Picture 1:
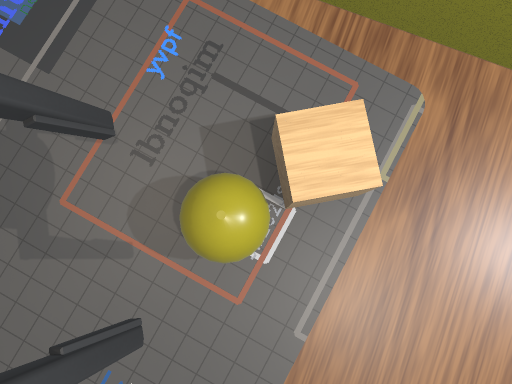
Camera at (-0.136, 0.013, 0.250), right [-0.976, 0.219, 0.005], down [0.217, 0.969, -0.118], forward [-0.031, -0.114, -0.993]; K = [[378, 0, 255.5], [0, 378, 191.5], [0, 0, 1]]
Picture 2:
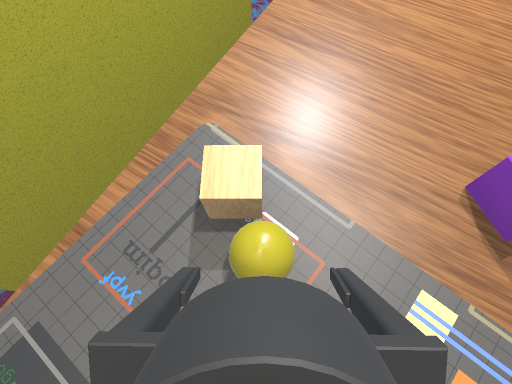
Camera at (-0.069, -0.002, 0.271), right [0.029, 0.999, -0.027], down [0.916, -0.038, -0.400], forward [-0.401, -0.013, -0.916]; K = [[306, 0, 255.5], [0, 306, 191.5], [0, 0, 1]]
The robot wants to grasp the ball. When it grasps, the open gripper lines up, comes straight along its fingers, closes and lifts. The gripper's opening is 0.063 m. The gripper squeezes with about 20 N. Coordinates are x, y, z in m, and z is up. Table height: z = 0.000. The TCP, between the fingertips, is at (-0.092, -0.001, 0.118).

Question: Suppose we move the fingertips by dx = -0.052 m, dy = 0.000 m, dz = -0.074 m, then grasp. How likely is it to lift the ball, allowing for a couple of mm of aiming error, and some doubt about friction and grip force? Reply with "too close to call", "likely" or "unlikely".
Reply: unlikely
